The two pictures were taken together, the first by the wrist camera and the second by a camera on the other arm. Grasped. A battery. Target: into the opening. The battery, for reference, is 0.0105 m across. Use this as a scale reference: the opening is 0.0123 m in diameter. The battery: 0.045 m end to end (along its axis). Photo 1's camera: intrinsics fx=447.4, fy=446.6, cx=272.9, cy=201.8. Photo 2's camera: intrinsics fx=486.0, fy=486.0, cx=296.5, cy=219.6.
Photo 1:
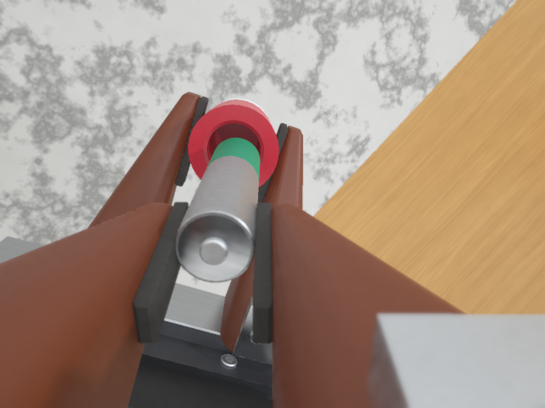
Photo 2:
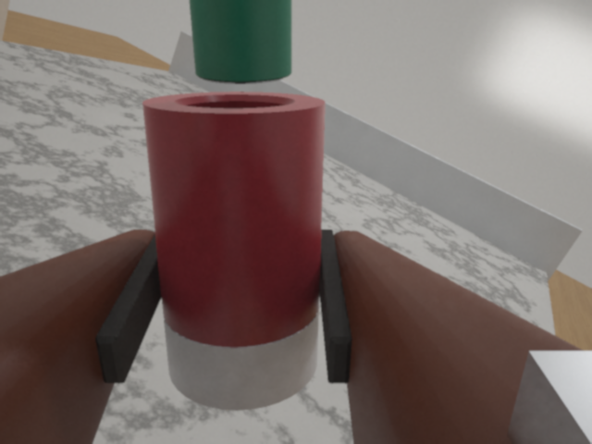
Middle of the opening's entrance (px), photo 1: x=233, y=150
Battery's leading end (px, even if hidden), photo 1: x=236, y=160

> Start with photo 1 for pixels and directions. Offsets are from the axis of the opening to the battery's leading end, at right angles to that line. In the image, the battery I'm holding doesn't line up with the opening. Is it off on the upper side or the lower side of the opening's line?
lower

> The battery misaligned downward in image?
Yes
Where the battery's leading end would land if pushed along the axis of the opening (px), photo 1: x=236, y=158
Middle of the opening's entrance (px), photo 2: x=235, y=100
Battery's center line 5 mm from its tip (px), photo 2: x=242, y=27
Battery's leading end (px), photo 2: x=244, y=76

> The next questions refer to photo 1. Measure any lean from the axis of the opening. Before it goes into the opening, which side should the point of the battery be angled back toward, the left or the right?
It should be angled back toward the left.

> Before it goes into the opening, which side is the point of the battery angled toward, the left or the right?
It's angled toward the right.
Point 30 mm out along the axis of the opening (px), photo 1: x=227, y=179

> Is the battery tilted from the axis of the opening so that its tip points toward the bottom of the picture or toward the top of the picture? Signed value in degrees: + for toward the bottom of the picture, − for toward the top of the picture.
-5

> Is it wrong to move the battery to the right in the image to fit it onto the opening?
Yes

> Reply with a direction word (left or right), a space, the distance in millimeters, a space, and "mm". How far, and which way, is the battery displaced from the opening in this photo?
right 0.7 mm
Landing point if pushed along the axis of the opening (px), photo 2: x=244, y=102
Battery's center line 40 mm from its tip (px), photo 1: x=217, y=236
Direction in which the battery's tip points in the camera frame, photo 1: [-0.01, -0.35, 0.94]
